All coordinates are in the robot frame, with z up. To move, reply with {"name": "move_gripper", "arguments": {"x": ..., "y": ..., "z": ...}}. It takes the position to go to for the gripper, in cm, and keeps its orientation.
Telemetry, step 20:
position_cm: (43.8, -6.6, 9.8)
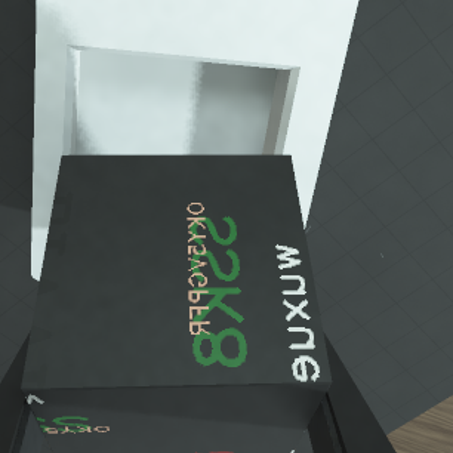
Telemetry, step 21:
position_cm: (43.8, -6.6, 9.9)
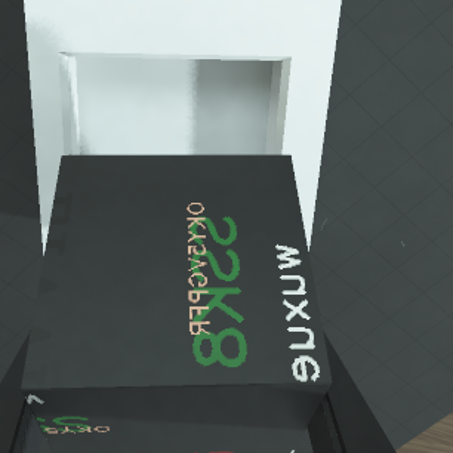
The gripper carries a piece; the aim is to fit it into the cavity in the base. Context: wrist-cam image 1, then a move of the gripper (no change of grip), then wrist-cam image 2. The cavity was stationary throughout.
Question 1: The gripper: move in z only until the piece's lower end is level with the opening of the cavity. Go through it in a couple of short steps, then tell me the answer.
Now at (43.8, -6.6, 9.9)
Move by (0.0, 0.0, -2.2)
x: 43.8 + 0.0 = 43.8
y: -6.6 + 0.0 = -6.6
z: 9.9 - 2.2 = 7.7
=> {"name": "move_gripper", "arguments": {"x": 43.8, "y": -6.6, "z": 7.7}}
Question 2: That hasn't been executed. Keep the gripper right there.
{"name": "move_gripper", "arguments": {"x": 43.8, "y": -6.6, "z": 9.9}}
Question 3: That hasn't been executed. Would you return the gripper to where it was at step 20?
{"name": "move_gripper", "arguments": {"x": 43.8, "y": -6.6, "z": 9.8}}
